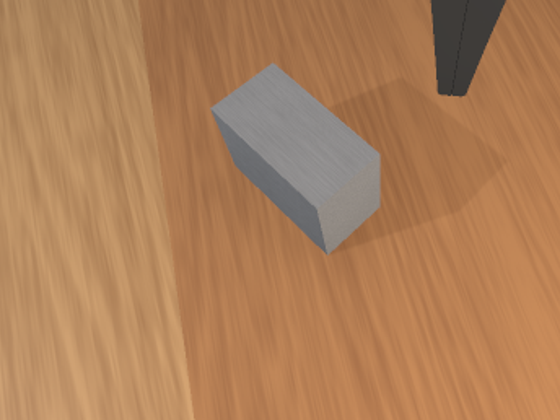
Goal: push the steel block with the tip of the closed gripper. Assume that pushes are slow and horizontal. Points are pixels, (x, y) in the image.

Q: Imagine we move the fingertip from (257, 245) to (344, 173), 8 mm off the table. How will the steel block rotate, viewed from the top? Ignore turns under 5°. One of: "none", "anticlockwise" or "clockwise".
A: anticlockwise
